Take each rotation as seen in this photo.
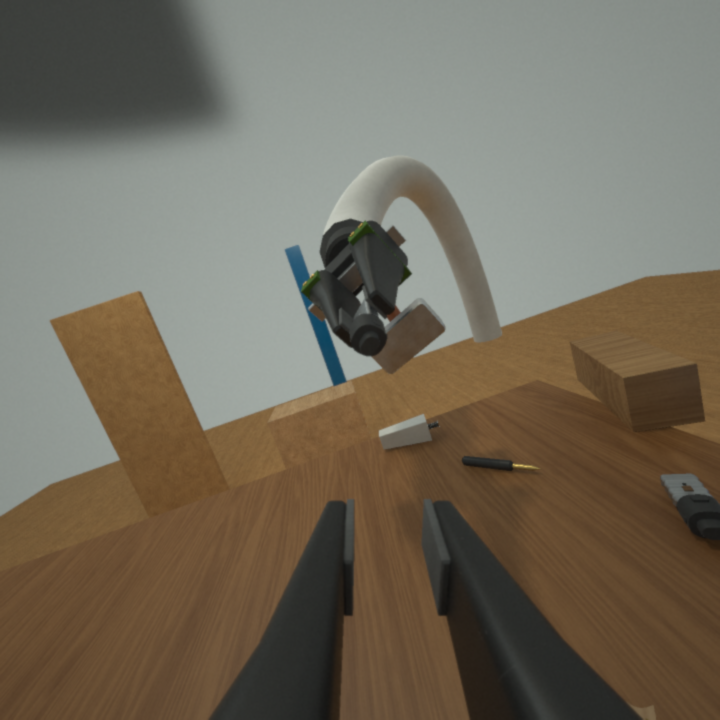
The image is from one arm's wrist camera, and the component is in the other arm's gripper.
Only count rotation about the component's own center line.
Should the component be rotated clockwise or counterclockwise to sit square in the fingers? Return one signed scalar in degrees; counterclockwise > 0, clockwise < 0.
-17

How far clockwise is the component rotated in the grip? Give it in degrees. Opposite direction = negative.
-17

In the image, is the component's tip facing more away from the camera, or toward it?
Toward
